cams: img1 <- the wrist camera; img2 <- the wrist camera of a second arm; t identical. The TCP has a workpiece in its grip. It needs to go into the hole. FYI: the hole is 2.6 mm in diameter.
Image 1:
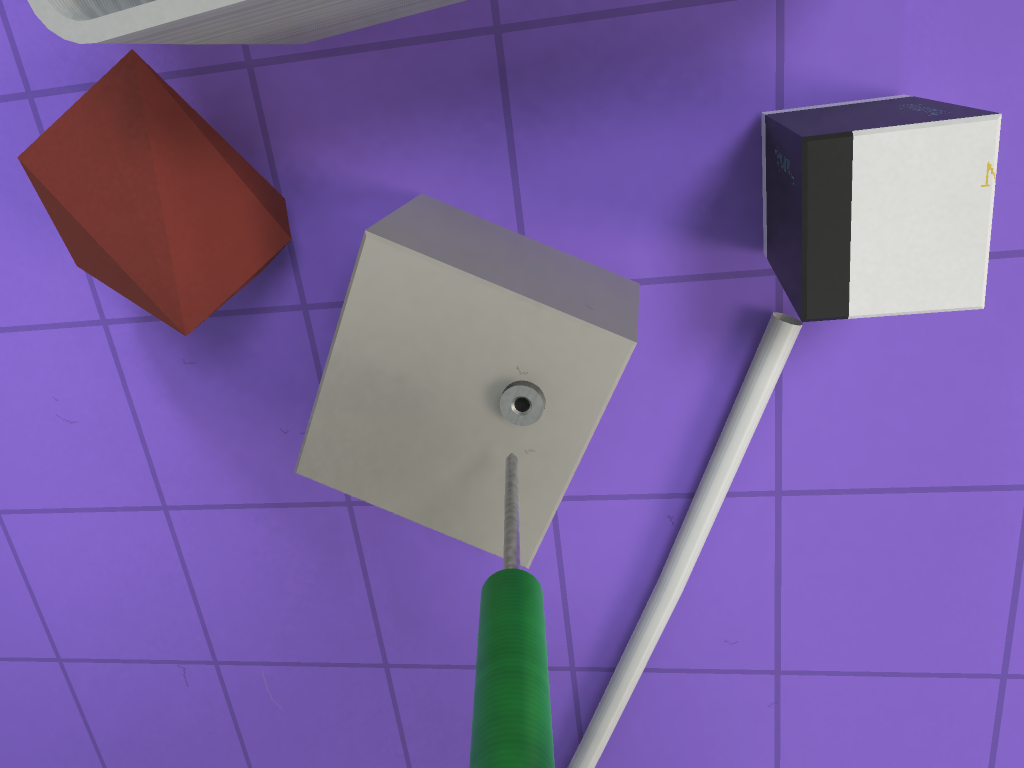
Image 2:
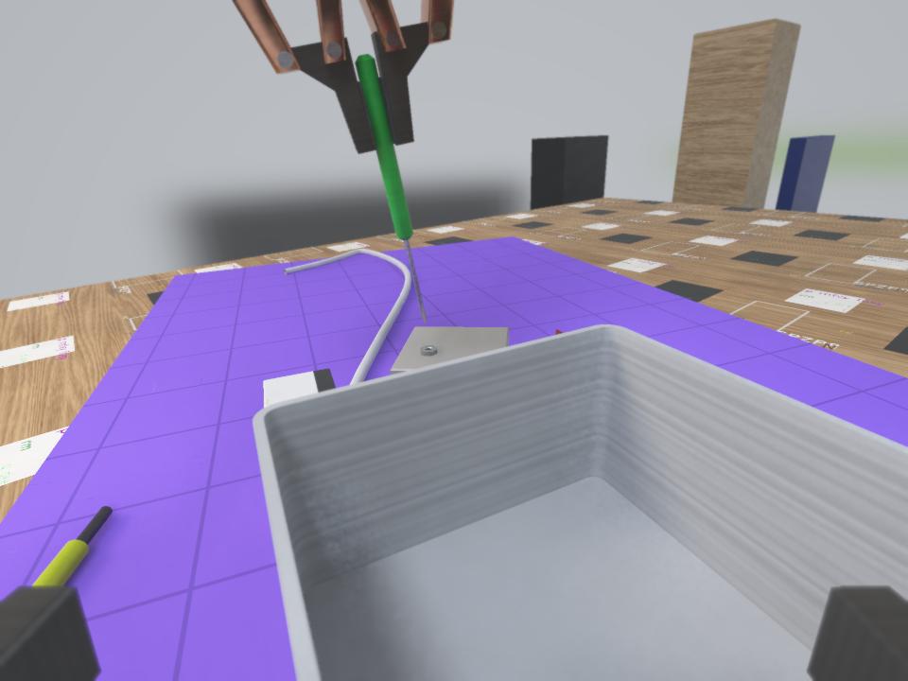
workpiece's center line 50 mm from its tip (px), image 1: (512, 651)
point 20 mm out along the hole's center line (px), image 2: (425, 305)
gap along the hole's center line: 11 mm
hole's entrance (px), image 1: (521, 405)
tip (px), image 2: (425, 323)
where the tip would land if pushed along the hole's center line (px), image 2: (427, 345)
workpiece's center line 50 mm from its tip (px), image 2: (399, 210)
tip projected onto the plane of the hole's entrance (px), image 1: (521, 424)
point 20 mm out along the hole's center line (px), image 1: (501, 463)
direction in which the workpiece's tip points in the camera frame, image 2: [0.17, 0.85, 0.50]
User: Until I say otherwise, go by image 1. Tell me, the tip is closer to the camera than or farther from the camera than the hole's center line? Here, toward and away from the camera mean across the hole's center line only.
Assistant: farther
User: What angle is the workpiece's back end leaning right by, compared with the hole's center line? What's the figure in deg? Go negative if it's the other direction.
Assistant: +6.9
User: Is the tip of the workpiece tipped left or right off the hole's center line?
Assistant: left
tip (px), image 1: (512, 453)
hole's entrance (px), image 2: (428, 348)
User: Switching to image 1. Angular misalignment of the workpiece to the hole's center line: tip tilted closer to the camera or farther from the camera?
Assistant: farther
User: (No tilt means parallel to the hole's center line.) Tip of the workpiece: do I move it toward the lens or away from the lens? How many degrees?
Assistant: Toward the lens, 8.2°
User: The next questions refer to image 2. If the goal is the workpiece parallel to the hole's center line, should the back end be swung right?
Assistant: yes
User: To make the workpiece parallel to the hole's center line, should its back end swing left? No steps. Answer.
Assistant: no
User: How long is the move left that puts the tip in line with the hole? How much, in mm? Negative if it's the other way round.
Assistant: -1
